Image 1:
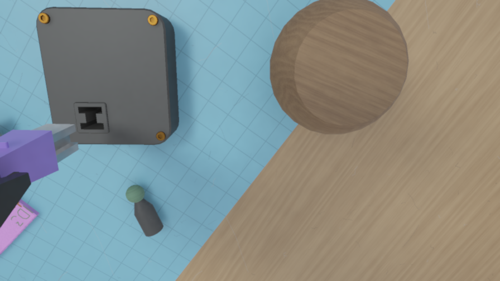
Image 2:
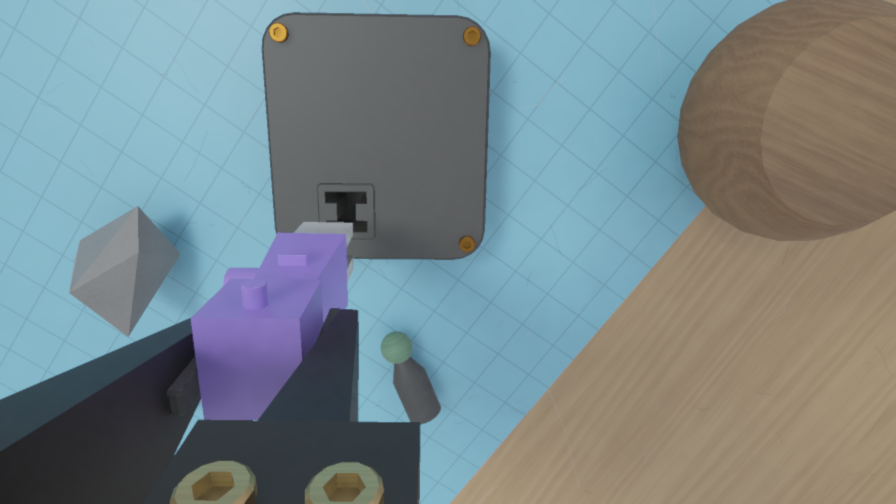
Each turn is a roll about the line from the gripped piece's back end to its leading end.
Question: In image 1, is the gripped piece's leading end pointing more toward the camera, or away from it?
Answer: away
